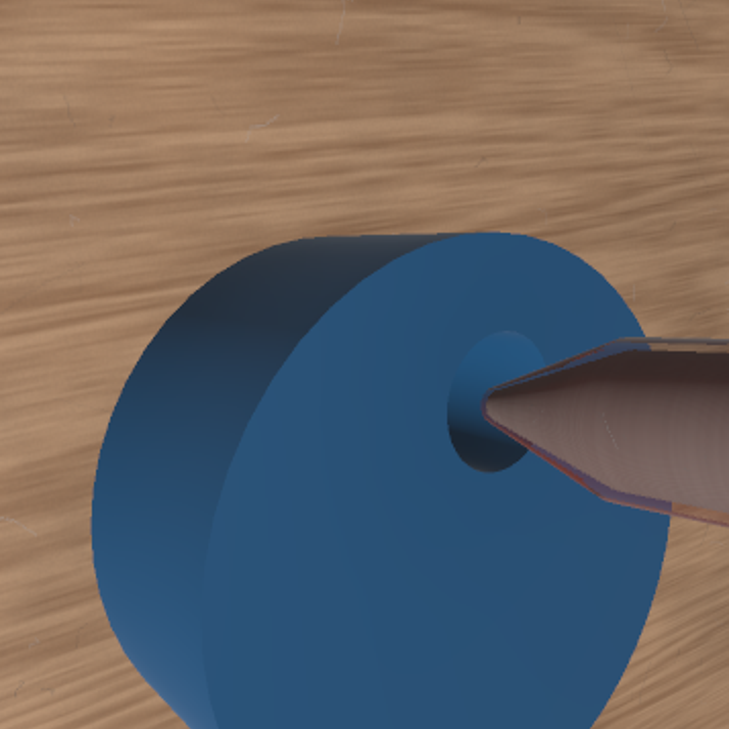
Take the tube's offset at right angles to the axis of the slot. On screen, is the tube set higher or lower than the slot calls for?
lower

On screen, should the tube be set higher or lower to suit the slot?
higher

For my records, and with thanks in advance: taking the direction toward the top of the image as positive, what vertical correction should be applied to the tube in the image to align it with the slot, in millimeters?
+0.7 mm

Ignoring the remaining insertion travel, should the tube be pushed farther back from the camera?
Yes.

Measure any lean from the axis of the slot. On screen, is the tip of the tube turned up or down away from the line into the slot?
down

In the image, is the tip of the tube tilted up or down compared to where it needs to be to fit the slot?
down

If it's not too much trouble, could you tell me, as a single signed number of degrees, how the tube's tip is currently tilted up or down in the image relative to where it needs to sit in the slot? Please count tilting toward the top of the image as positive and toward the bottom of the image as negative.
-4.4°
